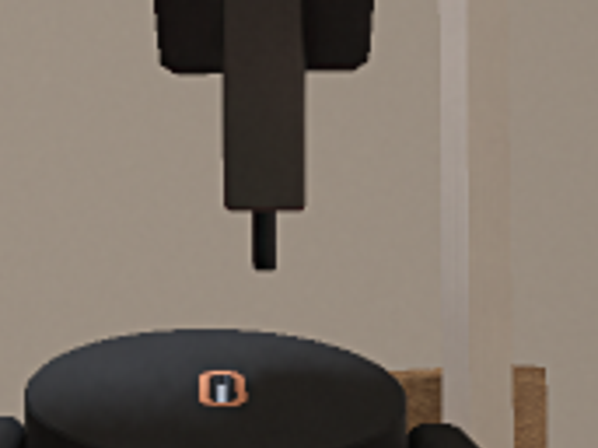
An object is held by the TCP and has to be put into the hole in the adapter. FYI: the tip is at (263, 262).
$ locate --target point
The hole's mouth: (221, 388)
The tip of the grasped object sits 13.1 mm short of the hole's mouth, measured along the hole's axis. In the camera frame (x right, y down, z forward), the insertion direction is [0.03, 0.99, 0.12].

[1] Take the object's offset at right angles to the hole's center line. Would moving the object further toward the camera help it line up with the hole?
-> Yes
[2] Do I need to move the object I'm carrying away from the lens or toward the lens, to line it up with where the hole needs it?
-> I need to move it toward the lens.
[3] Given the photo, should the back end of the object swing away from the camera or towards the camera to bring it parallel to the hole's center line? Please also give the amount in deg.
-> 0°
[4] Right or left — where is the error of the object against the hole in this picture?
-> Right
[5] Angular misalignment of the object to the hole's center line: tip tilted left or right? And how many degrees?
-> 0°
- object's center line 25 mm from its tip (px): (261, 33)
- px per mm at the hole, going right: 9.3
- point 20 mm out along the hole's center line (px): (219, 207)
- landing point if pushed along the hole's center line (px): (265, 378)
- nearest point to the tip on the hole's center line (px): (220, 270)
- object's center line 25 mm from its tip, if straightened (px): (261, 33)
